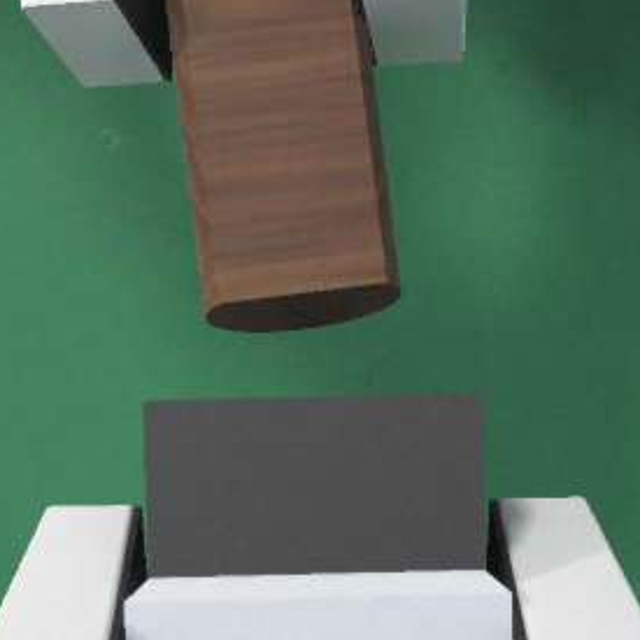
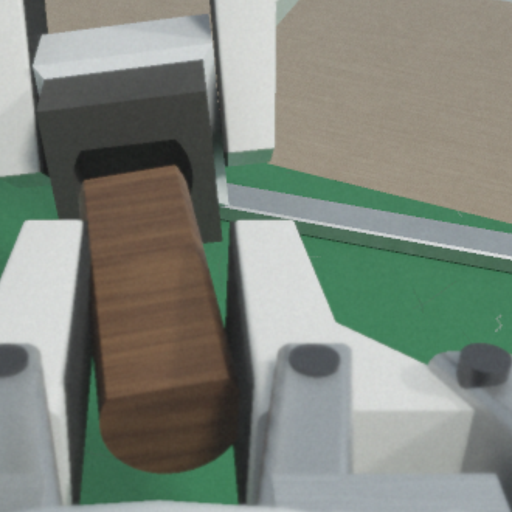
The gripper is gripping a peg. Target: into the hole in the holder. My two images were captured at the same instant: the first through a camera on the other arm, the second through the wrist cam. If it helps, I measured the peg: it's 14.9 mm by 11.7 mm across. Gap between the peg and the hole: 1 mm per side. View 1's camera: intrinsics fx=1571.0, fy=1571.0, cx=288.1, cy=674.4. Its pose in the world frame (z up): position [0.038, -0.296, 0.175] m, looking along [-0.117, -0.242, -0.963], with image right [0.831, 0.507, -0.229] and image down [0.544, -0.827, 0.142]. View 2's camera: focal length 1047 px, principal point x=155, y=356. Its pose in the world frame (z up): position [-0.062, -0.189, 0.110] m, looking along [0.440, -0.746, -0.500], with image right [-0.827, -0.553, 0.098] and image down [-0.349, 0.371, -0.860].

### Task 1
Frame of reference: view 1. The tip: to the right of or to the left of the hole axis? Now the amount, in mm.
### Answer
Left, 0.4 mm
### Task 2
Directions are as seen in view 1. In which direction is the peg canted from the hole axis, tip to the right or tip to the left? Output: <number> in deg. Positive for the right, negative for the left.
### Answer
6
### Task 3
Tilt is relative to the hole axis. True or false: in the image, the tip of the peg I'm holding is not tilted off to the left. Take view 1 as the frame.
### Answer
True
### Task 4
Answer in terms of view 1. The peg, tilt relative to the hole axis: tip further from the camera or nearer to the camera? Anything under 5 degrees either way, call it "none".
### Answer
none
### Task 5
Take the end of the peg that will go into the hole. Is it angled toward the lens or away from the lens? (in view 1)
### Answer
Toward the lens
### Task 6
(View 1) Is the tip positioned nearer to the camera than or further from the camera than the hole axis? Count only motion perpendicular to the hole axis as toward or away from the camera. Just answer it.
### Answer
Nearer
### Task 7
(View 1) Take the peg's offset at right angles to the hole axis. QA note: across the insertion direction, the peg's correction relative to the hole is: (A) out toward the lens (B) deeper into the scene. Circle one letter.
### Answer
B
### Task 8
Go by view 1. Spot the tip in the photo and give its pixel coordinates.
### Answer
x=303, y=306
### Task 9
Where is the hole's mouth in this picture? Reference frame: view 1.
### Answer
x=311, y=417
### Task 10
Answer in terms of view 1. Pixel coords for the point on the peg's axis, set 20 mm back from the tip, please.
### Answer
x=270, y=43
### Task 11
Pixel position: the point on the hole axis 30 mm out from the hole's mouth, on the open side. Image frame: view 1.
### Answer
x=301, y=16
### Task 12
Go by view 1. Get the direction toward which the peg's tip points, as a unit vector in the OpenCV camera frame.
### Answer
[0.12, 0.99, -0.01]
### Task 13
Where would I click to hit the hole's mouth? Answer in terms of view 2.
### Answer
x=133, y=179
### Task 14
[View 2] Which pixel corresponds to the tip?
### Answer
x=133, y=200
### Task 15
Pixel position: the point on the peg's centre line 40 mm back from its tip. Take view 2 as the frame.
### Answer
x=167, y=388
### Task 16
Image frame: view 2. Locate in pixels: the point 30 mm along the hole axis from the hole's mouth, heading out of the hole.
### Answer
x=128, y=293
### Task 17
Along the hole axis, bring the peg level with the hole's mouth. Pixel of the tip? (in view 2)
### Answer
x=135, y=173
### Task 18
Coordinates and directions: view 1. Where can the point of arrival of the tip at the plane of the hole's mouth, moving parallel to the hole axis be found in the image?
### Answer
x=306, y=416
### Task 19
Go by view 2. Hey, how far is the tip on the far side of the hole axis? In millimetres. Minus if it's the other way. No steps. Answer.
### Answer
-0.9
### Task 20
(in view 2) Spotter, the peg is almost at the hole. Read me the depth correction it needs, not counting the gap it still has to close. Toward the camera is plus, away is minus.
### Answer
-0.9 mm
